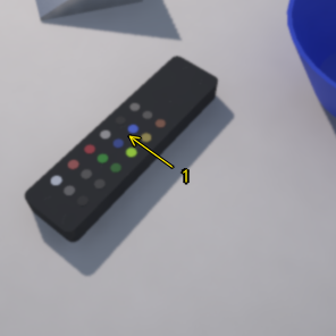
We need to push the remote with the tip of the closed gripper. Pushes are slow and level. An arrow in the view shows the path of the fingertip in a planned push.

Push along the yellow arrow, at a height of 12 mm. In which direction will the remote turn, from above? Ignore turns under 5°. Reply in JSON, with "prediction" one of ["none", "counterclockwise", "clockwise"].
{"prediction": "none"}
